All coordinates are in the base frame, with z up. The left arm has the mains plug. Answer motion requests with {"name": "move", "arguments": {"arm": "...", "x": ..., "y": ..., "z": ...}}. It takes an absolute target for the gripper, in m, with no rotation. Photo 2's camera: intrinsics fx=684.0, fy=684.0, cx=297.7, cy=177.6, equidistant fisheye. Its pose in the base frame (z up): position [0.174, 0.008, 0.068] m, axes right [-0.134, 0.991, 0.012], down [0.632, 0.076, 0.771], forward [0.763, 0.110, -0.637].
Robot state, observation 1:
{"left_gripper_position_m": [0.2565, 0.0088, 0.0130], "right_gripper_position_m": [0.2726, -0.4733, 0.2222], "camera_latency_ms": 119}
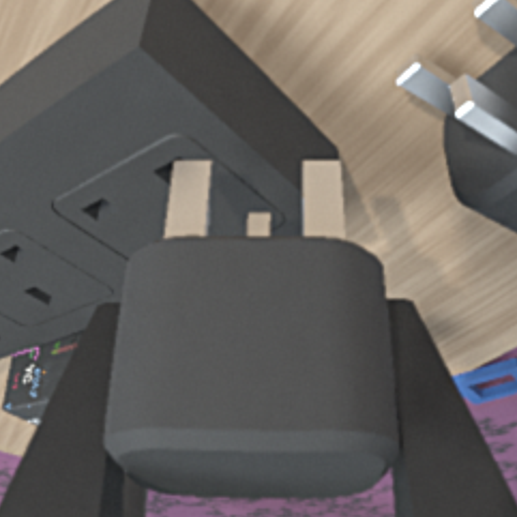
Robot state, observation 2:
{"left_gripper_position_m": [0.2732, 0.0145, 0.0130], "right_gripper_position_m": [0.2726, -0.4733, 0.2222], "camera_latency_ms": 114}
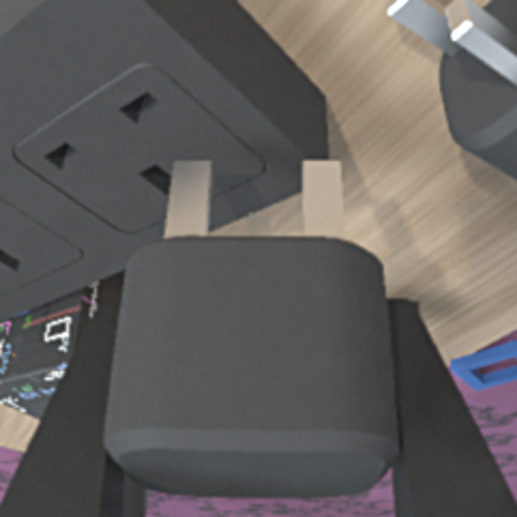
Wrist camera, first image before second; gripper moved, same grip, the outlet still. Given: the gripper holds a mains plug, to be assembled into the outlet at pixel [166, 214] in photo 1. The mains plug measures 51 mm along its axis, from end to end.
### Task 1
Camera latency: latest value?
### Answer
114 ms
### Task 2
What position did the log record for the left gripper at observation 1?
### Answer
[0.2565, 0.0088, 0.0130]
